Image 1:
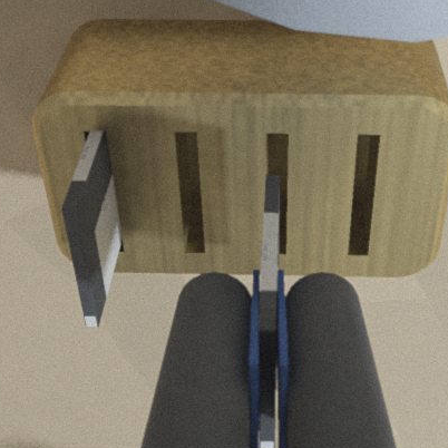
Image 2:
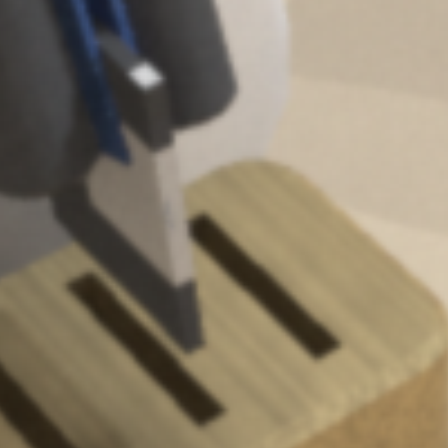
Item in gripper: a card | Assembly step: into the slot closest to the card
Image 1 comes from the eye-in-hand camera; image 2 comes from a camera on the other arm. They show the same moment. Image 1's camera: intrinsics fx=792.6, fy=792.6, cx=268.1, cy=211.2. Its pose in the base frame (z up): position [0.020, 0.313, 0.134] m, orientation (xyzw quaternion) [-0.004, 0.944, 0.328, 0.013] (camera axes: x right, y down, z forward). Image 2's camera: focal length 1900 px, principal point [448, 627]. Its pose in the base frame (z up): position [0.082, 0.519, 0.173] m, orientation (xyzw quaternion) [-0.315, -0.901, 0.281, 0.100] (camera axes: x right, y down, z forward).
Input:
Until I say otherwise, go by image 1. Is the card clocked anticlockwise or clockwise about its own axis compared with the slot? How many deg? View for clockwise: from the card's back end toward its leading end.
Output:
0.0°
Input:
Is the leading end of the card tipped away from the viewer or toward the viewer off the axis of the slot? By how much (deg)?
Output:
0.3° away
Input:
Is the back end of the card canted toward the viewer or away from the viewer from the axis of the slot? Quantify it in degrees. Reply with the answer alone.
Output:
0.3° toward
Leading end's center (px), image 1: [272, 235]
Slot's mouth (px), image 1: [276, 197]
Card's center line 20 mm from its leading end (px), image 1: [269, 327]
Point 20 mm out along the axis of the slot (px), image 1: [274, 278]
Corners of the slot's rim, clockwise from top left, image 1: [265, 133], [288, 133], [286, 254], [266, 254]
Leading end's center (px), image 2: [128, 282]
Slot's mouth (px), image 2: [143, 346]
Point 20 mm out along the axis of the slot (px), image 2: [116, 201]
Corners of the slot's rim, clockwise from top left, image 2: [62, 285], [91, 269], [228, 411], [199, 428]
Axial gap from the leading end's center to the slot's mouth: 9.7 mm
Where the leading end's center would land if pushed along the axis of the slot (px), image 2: [141, 350]
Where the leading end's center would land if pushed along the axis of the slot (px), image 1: [273, 198]
